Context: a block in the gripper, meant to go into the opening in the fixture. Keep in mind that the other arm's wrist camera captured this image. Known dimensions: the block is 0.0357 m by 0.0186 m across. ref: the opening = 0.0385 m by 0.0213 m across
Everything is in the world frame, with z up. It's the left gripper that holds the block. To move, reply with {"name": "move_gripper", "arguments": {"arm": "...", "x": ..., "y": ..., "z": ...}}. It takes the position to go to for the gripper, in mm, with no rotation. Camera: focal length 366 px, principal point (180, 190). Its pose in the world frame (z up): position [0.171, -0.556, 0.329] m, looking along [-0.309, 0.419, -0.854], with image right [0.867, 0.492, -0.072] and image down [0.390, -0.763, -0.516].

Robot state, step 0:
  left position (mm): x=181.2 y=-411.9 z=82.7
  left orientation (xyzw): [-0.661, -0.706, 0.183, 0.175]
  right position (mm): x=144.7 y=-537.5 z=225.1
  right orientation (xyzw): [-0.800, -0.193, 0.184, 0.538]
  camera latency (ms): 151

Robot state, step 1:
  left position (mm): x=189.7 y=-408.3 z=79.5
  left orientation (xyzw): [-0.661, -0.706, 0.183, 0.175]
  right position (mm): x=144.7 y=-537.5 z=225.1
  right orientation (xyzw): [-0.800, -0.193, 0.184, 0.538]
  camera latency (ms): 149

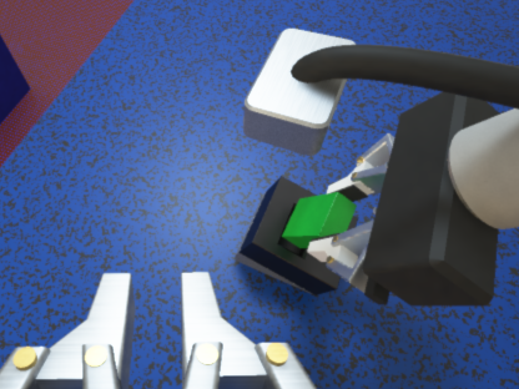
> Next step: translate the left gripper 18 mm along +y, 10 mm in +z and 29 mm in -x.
{"name": "move_gripper", "arguments": {"arm": "left", "x": 160.7, "y": -390.3, "z": 89.5}}
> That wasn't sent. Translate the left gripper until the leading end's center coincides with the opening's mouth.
{"name": "move_gripper", "arguments": {"arm": "left", "x": 191.8, "y": -411.1, "z": 73.3}}
